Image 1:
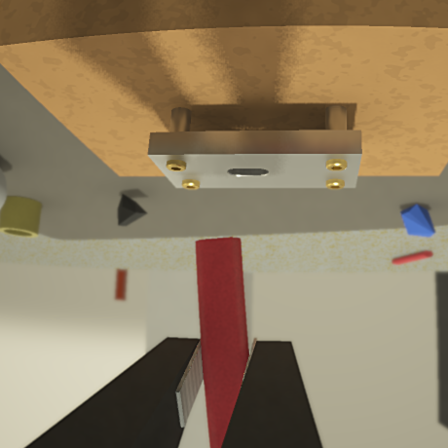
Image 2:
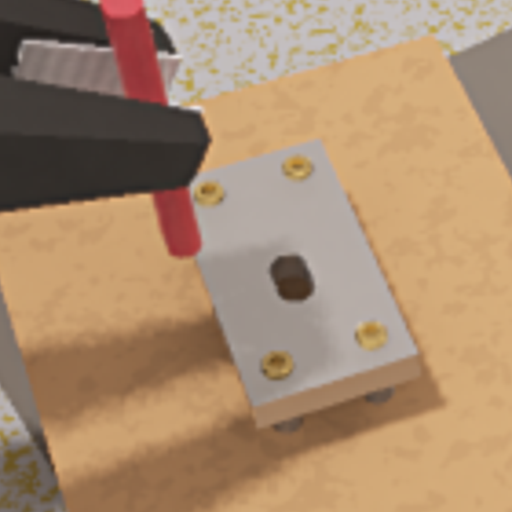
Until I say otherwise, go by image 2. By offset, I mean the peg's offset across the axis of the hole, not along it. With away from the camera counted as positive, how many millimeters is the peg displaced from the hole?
-5.5 mm
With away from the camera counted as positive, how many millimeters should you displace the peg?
5.5 mm
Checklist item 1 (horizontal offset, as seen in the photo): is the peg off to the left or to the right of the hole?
Left
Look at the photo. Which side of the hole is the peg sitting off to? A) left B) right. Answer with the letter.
A
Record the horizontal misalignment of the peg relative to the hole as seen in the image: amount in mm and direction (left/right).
14.8 mm left
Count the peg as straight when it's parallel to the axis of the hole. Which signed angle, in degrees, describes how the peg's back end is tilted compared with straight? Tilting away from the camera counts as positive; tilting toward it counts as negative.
+5.4°
